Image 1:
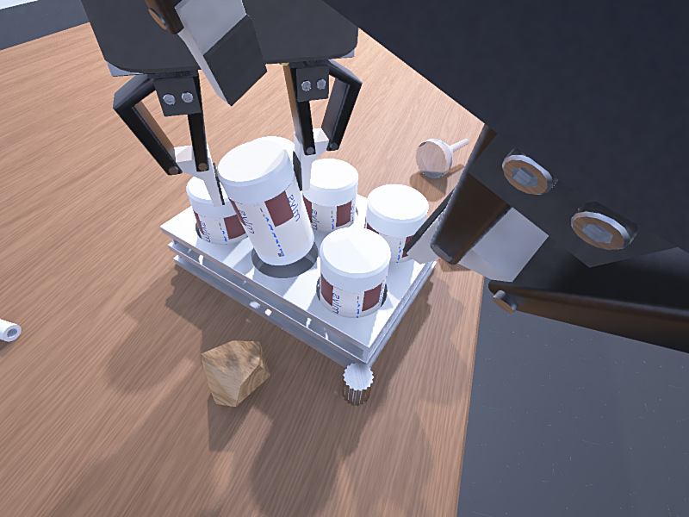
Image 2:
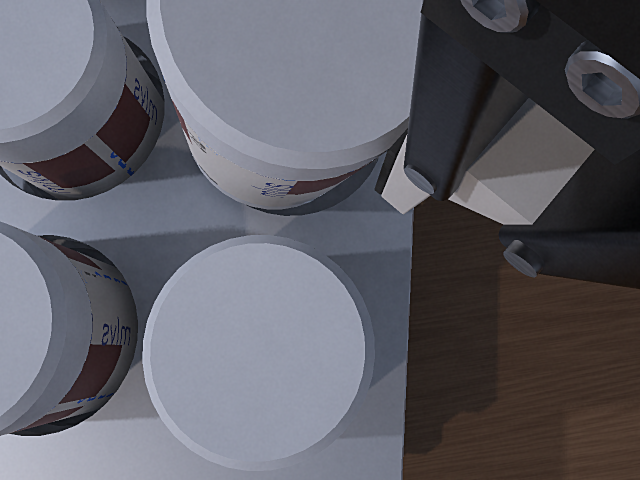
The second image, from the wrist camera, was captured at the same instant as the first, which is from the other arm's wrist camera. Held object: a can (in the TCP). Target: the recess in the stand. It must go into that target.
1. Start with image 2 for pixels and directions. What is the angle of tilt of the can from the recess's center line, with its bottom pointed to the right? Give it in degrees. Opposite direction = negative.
-7
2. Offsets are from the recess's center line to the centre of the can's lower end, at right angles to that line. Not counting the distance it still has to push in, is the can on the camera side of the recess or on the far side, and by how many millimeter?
On the camera side, 1 mm.
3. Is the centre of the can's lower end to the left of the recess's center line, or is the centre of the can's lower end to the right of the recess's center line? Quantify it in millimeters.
Left, 5 mm
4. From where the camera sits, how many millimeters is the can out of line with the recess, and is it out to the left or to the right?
5 mm, to the left
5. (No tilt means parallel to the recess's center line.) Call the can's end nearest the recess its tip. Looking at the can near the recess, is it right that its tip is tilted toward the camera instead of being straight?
No
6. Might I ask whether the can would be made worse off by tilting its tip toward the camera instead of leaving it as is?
No
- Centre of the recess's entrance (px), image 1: (285, 253)
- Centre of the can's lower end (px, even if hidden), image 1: (286, 244)
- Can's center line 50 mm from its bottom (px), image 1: (264, 192)
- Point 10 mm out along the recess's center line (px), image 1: (284, 243)
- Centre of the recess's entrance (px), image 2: (291, 124)
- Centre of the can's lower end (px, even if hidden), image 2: (273, 124)
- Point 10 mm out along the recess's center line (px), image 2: (289, 110)
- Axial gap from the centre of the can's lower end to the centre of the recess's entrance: 5 mm
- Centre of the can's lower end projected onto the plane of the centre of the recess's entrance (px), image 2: (274, 131)
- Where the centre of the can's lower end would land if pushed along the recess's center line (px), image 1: (286, 248)
